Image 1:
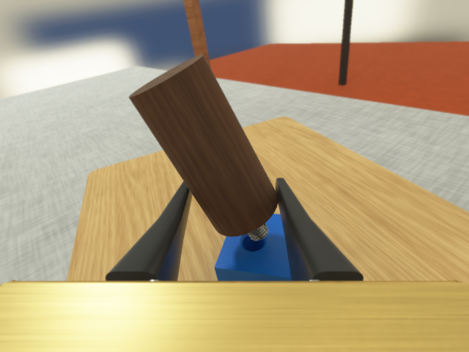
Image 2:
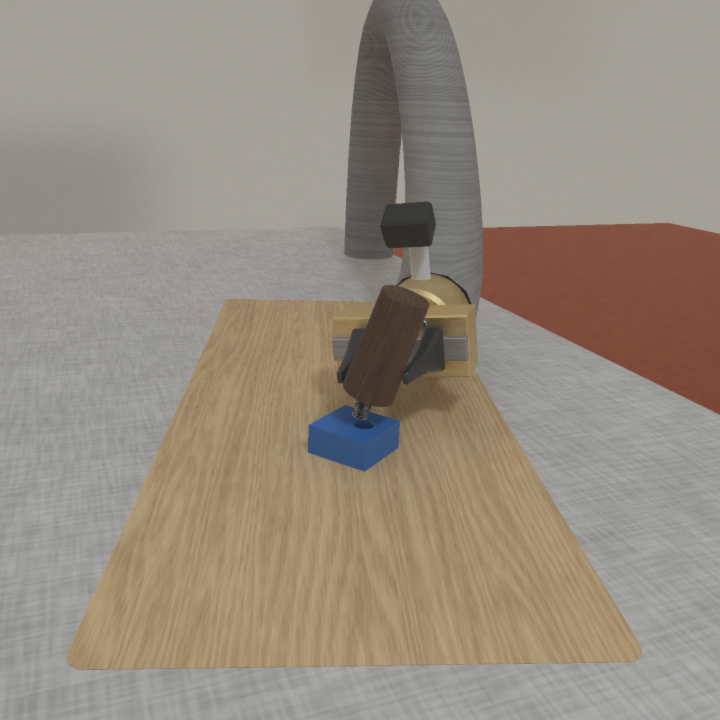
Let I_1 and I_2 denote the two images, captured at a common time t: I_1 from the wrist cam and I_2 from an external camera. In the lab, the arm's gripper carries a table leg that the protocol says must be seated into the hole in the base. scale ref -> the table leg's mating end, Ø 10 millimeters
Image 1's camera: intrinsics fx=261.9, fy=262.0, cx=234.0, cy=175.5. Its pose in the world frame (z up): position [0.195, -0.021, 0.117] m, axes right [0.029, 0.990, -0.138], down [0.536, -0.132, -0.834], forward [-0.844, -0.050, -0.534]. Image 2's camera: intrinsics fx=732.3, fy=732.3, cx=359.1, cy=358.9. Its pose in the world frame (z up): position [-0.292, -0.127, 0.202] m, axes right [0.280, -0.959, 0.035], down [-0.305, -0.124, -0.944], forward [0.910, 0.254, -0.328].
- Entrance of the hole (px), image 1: [253, 240]
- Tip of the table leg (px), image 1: [259, 233]
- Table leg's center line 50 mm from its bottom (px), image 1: [210, 150]
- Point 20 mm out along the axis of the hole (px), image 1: [248, 210]
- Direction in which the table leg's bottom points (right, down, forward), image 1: [0.43, 0.76, 0.49]
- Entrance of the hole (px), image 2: [364, 424]
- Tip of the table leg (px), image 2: [359, 415]
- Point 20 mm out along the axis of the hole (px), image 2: [365, 393]
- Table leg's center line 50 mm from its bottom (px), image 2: [386, 344]
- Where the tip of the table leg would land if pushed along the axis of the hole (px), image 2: [358, 423]
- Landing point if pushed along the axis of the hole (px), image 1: [260, 240]
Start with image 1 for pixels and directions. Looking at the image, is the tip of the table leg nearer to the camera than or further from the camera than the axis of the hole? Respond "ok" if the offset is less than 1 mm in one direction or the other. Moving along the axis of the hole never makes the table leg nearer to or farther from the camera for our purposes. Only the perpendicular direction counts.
ok
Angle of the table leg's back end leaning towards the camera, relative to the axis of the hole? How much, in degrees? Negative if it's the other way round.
-0.6
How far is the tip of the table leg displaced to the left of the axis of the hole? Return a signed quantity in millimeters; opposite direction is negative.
-3.5
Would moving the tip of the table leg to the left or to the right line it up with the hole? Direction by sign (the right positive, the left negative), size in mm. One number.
-3.5
